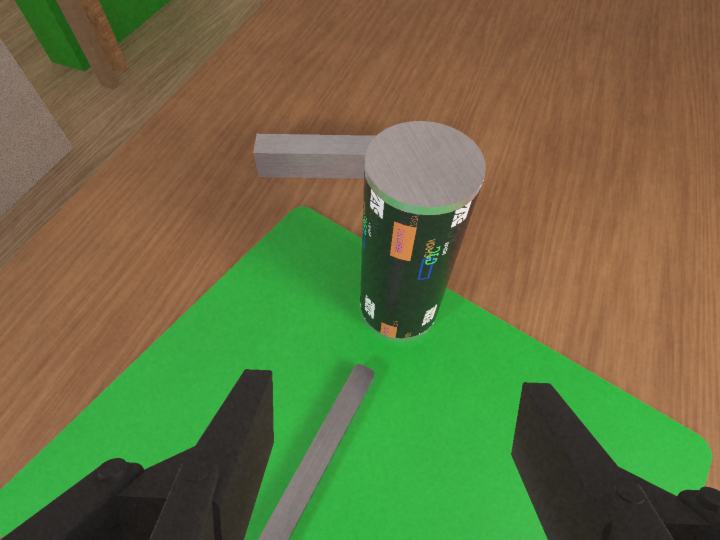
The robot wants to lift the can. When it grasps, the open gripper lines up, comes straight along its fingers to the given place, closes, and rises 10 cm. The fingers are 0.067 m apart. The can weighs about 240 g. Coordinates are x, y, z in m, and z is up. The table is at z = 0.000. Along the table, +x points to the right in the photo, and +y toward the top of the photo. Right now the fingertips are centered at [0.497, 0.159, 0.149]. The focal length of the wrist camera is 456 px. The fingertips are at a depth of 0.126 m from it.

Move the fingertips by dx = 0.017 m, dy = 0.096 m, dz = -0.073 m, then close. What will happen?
It's held firmly, and lifts cleanly.
